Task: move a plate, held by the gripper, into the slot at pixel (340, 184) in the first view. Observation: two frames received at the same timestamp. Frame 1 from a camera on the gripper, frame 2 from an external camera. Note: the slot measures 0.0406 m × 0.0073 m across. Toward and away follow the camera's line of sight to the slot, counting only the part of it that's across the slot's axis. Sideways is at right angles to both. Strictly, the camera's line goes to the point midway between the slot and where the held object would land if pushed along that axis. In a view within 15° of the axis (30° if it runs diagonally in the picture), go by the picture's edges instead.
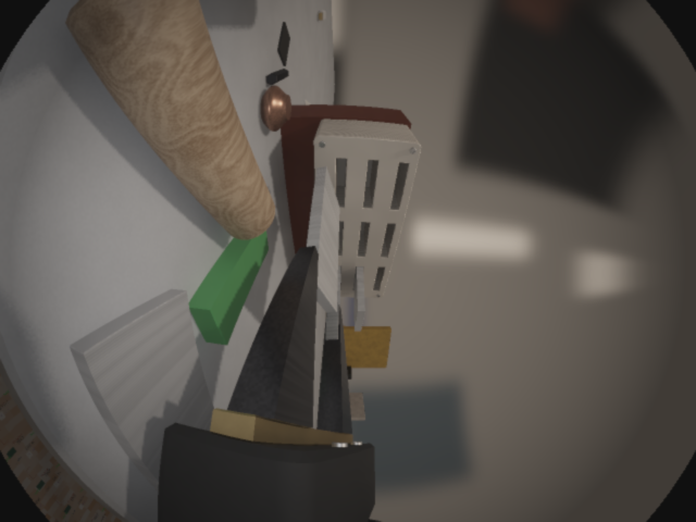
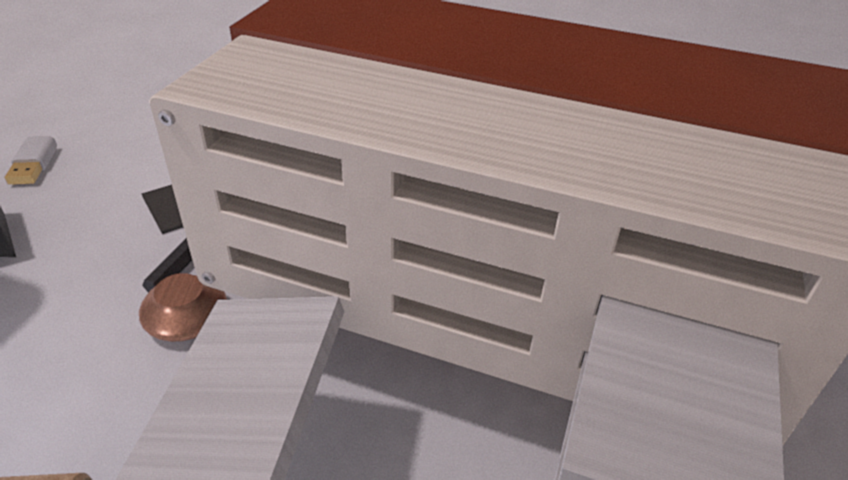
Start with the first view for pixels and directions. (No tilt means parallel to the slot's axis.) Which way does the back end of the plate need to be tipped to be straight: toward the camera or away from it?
The back end needs to be tipped toward the camera.
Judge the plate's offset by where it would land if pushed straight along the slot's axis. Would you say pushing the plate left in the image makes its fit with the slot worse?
Yes
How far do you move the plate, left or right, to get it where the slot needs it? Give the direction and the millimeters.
7.6 mm right
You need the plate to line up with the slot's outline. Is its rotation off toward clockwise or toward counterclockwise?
It's off toward counterclockwise.
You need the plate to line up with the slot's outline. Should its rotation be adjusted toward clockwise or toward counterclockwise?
It should be adjusted toward clockwise.
